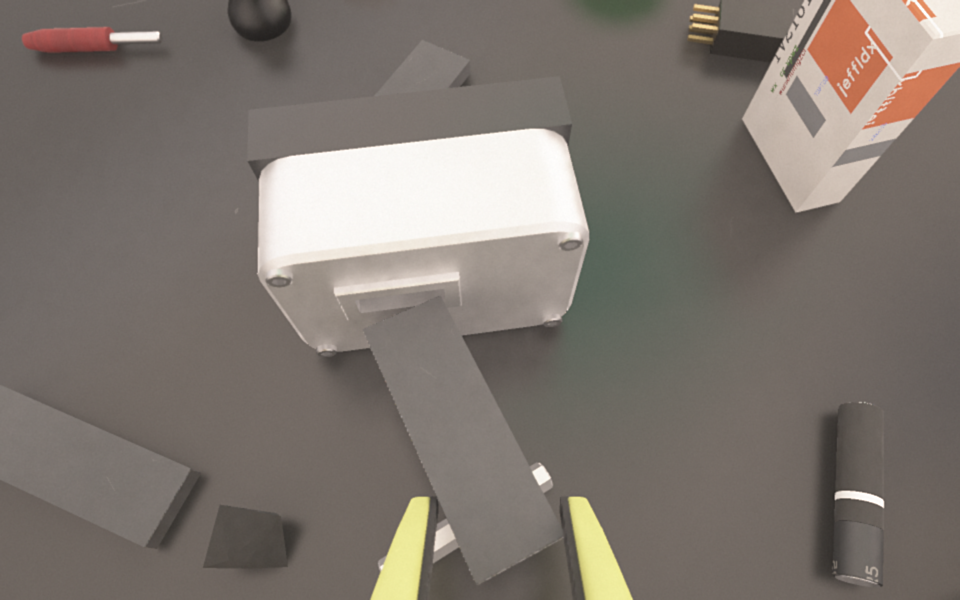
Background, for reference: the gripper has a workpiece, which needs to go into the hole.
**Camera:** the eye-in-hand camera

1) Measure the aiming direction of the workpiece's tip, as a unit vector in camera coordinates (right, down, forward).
[-0.45, -0.80, 0.40]
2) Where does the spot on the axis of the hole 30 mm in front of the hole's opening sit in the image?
(412, 422)
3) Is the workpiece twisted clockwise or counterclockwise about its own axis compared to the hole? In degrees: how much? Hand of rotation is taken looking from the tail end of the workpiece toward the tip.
Clockwise, 1°
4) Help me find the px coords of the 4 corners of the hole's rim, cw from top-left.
(354, 300), (444, 288), (446, 302), (360, 313)
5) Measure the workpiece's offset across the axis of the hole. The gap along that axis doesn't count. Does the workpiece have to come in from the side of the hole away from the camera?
Yes
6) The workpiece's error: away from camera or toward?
Away from the camera.
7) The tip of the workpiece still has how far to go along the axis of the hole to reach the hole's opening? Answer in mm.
3.3 mm
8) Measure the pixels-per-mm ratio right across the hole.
4.2
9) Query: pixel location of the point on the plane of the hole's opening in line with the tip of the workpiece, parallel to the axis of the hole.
(402, 304)
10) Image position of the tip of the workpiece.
(403, 317)
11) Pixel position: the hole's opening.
(401, 301)
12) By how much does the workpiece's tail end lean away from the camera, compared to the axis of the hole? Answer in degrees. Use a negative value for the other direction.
-2
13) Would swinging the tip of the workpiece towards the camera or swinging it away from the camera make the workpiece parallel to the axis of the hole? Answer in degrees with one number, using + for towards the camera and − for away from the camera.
2
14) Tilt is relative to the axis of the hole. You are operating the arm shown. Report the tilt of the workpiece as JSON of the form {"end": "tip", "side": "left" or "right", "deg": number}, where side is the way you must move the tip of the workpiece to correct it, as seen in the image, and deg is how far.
{"end": "tip", "side": "right", "deg": 18}
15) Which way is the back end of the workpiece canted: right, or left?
It's canted right.
